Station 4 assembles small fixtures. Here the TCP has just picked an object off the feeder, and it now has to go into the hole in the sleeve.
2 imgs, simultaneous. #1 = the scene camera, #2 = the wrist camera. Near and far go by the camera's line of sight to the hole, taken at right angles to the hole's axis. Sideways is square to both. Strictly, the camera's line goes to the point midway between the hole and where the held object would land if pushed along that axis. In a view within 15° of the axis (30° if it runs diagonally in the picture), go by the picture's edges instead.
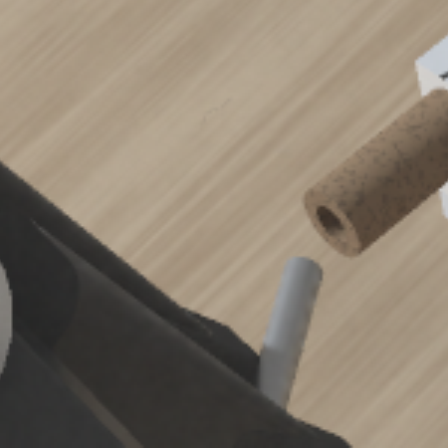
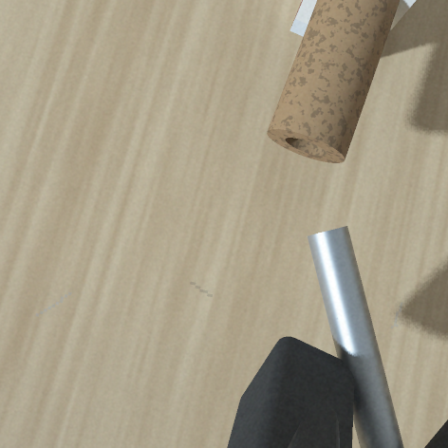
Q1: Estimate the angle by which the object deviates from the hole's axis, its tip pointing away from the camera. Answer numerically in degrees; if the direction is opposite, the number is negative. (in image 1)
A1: 22
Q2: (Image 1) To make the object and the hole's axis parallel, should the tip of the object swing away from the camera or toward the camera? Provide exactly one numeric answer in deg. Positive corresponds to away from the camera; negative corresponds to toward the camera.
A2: -22
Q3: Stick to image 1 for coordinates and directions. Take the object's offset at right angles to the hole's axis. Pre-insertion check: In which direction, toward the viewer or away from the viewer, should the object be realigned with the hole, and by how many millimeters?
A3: Away from the viewer, 6 mm
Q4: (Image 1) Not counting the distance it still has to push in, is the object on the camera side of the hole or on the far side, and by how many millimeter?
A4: On the camera side, 6 mm.
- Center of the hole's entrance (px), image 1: [331, 223]
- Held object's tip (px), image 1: [303, 270]
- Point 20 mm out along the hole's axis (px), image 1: [227, 308]
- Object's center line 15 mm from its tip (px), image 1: [280, 355]
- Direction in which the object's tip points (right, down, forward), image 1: [0.27, -0.59, 0.76]
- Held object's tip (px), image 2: [327, 230]
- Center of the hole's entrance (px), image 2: [305, 146]
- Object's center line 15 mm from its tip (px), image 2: [356, 344]
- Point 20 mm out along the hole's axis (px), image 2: [254, 287]
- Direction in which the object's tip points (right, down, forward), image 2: [-0.25, -0.97, 0.05]
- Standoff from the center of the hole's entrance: 10 mm
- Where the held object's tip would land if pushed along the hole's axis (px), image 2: [352, 158]
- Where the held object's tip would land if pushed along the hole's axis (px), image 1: [357, 226]
